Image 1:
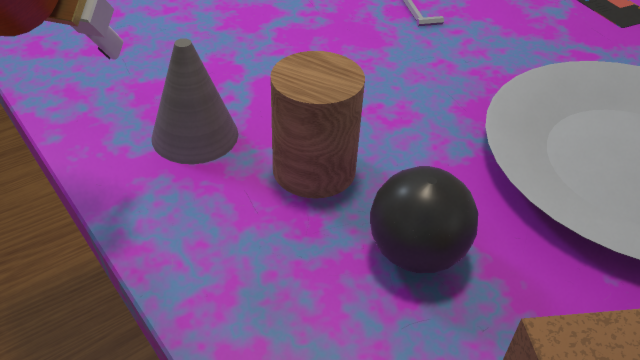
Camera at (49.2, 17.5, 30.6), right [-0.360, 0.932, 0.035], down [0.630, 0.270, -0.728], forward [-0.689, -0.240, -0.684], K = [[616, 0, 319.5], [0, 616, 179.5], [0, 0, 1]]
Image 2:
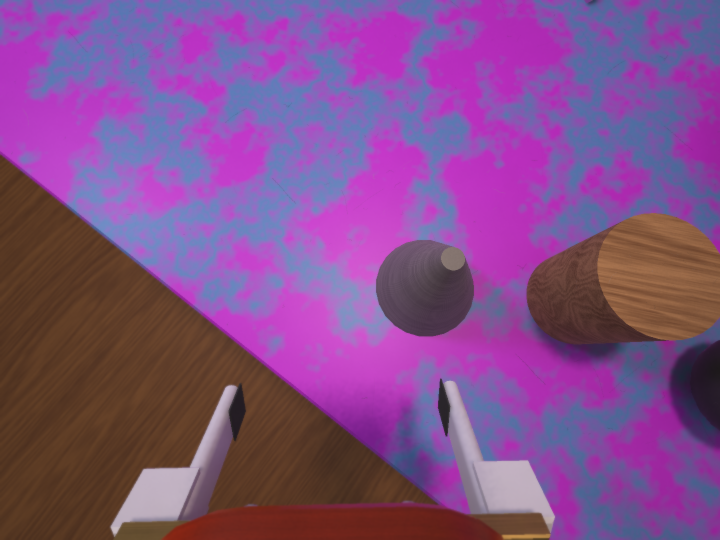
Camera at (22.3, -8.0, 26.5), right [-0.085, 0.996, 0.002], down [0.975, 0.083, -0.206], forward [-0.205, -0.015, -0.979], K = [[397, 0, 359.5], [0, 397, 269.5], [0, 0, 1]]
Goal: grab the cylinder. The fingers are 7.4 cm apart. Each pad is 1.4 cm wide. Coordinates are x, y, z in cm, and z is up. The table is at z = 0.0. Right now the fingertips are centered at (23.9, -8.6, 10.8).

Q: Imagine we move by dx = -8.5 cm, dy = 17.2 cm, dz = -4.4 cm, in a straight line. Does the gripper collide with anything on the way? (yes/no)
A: yes

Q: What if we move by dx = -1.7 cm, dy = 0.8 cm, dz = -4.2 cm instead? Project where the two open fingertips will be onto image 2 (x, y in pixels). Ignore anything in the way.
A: (288, 352) and (439, 349)

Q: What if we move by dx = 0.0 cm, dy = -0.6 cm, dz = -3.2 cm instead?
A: (250, 388) and (411, 385)

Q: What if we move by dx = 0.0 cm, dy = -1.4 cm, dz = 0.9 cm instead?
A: (198, 397) and (404, 393)

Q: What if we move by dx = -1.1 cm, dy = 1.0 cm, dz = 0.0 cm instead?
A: (274, 368) and (466, 364)
